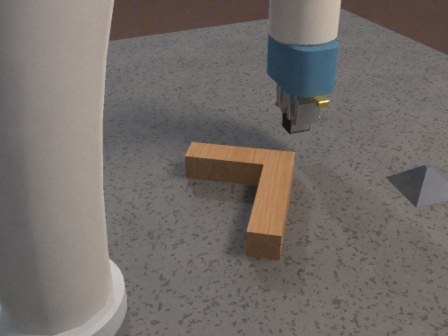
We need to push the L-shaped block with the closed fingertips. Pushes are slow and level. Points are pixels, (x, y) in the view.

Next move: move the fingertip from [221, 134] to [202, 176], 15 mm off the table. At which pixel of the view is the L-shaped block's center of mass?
[254, 184]

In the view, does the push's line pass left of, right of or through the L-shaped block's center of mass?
Left of it

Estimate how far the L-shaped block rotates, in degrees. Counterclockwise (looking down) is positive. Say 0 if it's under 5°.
38
